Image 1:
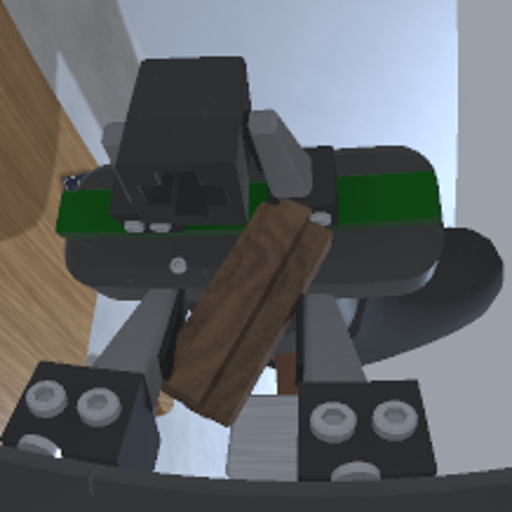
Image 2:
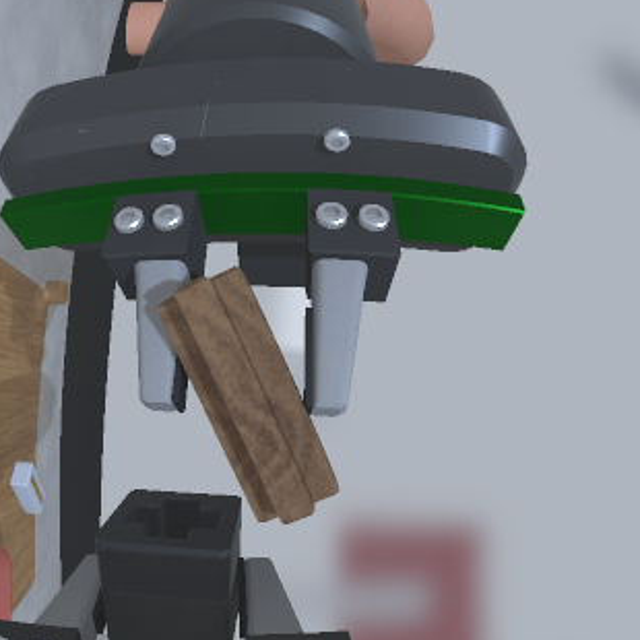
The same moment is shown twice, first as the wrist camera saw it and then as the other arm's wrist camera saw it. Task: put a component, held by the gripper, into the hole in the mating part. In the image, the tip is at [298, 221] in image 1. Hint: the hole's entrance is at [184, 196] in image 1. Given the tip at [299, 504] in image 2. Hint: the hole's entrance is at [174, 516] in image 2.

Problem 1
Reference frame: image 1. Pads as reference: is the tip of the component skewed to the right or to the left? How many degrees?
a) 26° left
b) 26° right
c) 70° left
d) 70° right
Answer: b

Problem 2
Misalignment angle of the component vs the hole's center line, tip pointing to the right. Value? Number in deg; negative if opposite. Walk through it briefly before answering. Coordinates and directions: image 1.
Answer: Tip at [298, 221]
30 mm back along its center line: [225, 345]
If it were straight, that would be at [298, 364]
The difference has a component of 73.6 px to the left
At about 5.52 px/mm, that's 73.6 / 5.52 = 13.3 mm
Its tail end leans asin(13.3 / 30) = 26° that way, so its tip points to the right
Answer: 26

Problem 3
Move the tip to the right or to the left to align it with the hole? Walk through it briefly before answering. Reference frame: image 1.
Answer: Tip at [298, 221], hole at [184, 196]
Gap along the axis ≈ 4.8 mm
Pushed straight in, it lands at [298, 201]
Its miss has a component of 114.5 px to the right
Scale that way ≈ 4.76 px/mm
Offset = 114.5 / 4.76 = 24.1 mm
Answer: Left
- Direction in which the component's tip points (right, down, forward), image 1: [0.44, -0.70, 0.57]
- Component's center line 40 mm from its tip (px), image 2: [206, 301]
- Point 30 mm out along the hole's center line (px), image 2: [171, 361]
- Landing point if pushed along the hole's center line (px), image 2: [298, 527]

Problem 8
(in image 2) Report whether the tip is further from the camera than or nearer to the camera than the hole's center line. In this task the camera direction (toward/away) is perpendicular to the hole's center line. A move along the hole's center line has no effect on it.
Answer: Nearer
